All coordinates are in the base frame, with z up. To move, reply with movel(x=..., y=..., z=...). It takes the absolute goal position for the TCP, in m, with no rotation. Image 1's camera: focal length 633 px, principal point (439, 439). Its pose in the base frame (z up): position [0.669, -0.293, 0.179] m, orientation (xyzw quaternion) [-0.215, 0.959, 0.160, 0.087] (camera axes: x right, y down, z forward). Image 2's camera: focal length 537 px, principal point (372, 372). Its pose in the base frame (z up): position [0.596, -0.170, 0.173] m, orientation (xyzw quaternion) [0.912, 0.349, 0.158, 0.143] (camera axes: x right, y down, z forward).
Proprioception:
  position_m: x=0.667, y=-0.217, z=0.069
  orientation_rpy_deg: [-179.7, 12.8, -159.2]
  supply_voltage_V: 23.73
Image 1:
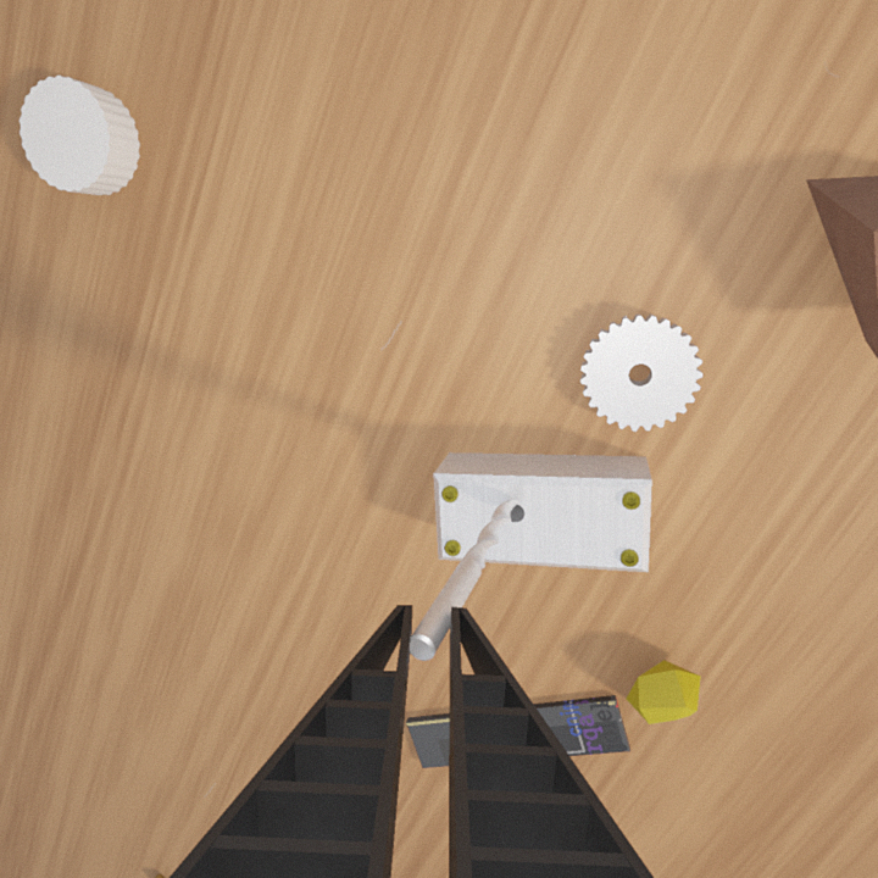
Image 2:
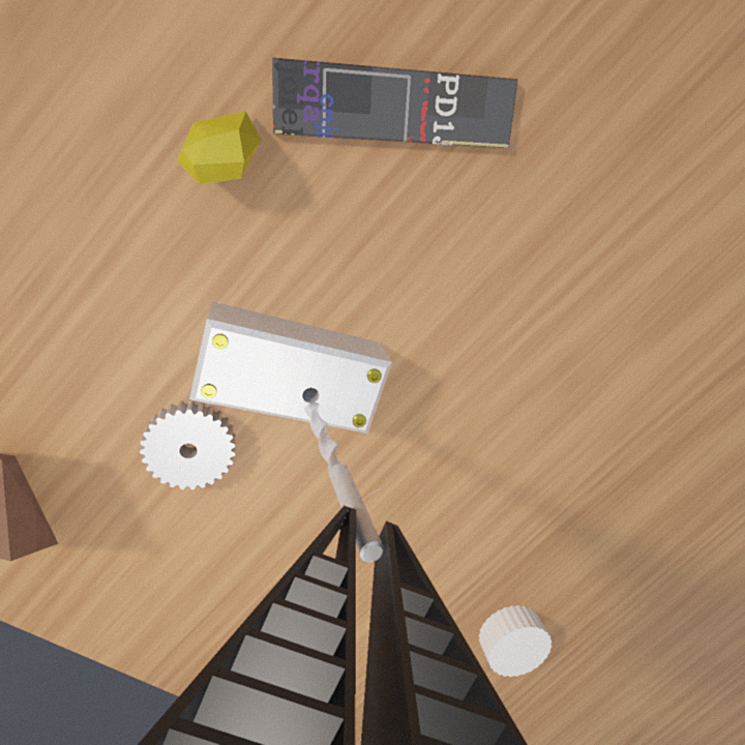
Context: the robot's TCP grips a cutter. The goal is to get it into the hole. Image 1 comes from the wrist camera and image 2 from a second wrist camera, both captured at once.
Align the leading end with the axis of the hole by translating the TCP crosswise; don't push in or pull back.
movel(x=0.664, y=-0.215, z=0.069)
